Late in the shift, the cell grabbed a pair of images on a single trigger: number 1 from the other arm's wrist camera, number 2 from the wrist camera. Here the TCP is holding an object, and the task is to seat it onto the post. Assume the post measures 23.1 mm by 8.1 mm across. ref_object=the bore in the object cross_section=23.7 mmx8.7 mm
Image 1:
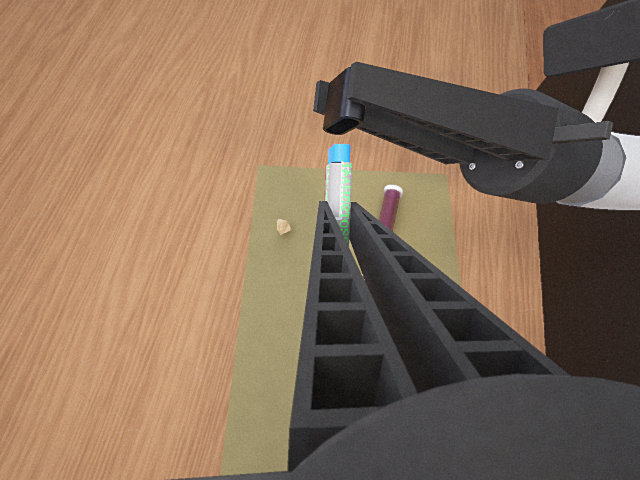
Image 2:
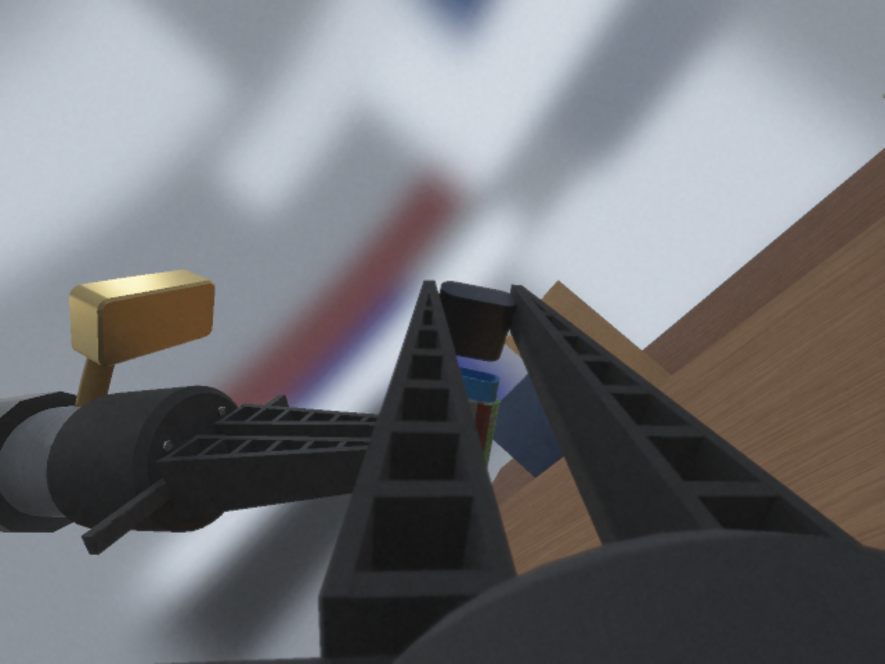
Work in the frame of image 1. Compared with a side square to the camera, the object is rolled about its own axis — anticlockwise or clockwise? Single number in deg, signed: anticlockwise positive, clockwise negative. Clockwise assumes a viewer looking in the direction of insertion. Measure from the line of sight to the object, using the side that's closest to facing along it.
25.9

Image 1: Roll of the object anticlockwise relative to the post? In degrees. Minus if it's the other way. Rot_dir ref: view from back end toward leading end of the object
17.1

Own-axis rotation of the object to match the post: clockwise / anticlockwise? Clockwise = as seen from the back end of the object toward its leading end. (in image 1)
Clockwise

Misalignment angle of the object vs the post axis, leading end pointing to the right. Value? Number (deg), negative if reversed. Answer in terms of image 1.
-5.8

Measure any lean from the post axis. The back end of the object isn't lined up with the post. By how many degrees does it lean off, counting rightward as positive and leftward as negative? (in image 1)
+5.8°

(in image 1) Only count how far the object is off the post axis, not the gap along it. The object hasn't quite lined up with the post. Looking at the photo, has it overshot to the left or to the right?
It has overshot to the right.

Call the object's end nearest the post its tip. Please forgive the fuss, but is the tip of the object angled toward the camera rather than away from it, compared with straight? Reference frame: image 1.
Yes

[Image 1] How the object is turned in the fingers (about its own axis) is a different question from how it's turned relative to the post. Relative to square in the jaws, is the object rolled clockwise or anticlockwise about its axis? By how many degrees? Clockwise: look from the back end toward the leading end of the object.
5.4° clockwise

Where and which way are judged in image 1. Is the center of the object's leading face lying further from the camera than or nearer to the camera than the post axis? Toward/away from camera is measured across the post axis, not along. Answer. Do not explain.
Nearer

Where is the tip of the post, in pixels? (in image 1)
(339, 147)

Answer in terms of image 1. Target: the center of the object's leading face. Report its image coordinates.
(341, 126)

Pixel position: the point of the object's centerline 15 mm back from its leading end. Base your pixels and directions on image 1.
(346, 96)

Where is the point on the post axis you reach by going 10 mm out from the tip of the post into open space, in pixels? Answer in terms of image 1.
(339, 126)

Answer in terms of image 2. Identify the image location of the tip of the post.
(469, 373)

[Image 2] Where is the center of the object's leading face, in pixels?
(464, 348)

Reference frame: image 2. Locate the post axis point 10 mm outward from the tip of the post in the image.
(473, 348)

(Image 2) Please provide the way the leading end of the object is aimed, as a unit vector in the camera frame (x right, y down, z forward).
[-0.21, 0.85, 0.49]

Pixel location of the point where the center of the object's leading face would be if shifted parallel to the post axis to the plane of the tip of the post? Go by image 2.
(461, 371)

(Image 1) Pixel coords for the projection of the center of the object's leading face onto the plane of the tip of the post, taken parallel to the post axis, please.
(341, 146)
